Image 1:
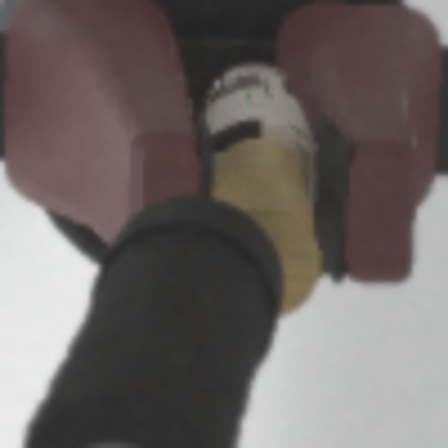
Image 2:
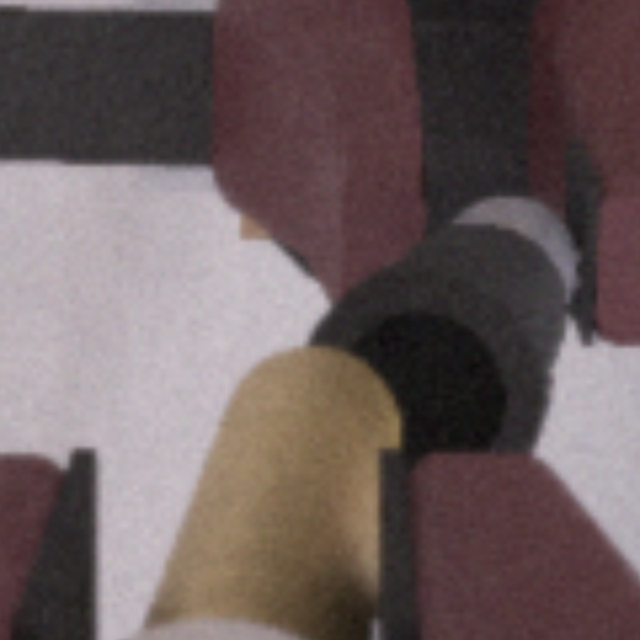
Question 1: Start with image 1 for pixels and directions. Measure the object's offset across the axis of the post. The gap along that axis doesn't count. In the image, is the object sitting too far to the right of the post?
No

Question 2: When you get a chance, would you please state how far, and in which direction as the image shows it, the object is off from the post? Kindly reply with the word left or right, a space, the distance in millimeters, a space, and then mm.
left 5.7 mm

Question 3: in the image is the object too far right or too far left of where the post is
too far left

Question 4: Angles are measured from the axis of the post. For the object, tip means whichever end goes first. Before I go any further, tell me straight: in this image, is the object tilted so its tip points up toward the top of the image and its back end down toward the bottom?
Yes

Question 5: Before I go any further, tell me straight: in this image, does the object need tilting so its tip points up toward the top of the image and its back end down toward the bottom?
No

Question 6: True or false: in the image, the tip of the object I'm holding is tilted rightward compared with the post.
True

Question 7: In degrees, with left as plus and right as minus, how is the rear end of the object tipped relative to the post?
+5°

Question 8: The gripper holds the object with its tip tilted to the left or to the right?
The tip is tilted to the right.
